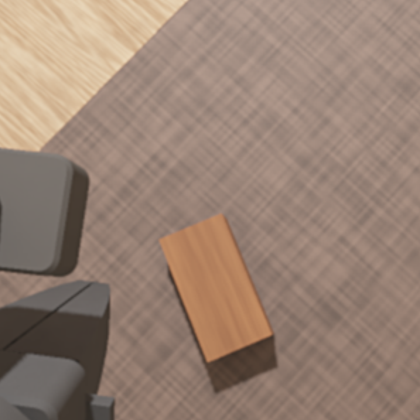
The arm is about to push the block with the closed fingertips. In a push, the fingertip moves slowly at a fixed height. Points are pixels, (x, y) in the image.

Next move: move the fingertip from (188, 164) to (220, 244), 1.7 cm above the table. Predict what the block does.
It slides, and turns clockwise by about 20° (seen from above).
